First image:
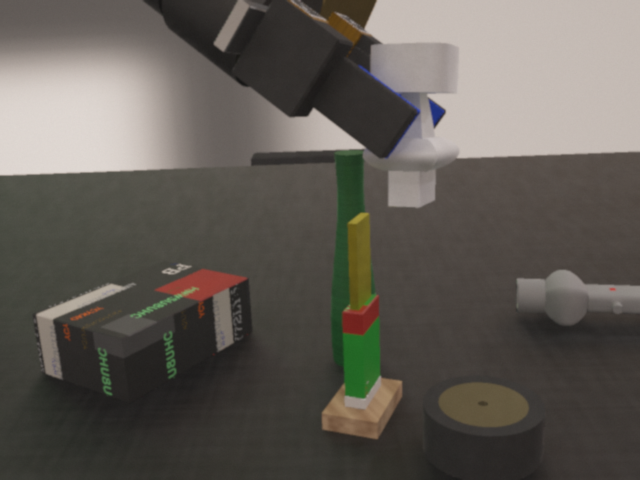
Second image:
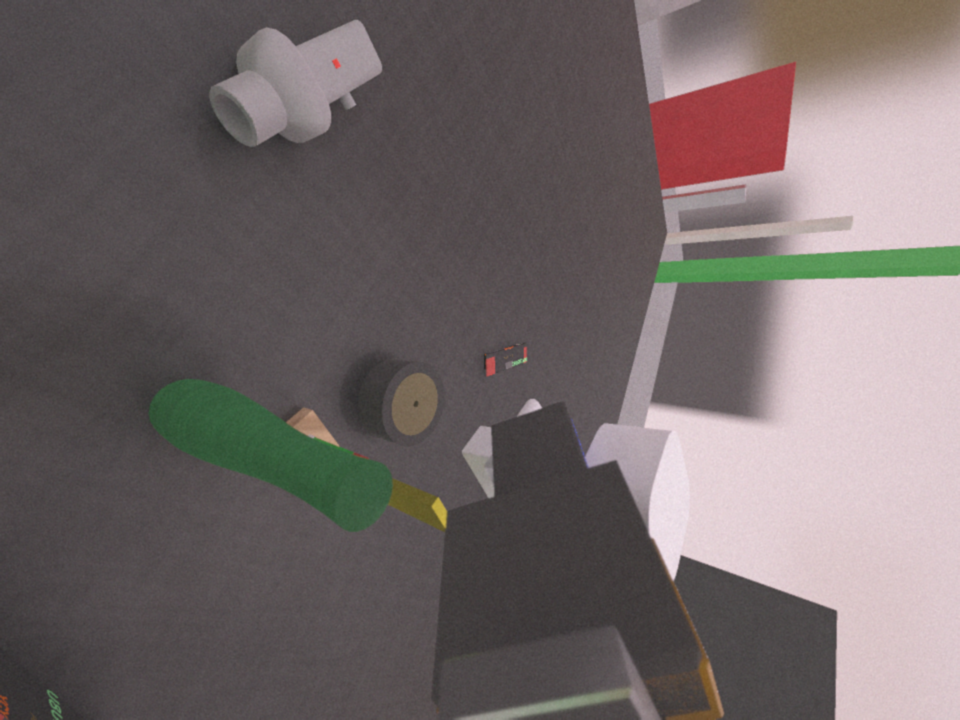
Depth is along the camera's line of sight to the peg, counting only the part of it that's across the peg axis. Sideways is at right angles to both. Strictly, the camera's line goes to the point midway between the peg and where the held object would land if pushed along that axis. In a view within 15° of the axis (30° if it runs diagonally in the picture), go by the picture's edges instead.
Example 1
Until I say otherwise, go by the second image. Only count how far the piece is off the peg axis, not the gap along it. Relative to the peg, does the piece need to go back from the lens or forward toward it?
Forward toward the lens, 4.7 mm.
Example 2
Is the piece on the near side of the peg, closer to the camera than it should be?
No
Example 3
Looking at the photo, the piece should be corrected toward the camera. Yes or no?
Yes
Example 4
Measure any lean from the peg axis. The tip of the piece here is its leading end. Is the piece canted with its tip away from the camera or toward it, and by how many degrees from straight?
Tip away from the camera, 6.7°
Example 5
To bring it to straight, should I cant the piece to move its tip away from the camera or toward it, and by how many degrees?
Tip toward the camera, 6.7°
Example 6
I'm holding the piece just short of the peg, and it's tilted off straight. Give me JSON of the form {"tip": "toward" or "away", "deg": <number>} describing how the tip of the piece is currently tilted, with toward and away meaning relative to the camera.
{"tip": "away", "deg": 6.7}
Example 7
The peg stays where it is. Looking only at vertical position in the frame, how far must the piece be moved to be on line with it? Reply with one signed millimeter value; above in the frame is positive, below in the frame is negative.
-22.3 mm
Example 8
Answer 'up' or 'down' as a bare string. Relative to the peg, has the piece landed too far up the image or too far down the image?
up
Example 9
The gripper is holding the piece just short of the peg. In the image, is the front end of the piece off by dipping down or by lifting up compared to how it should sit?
down
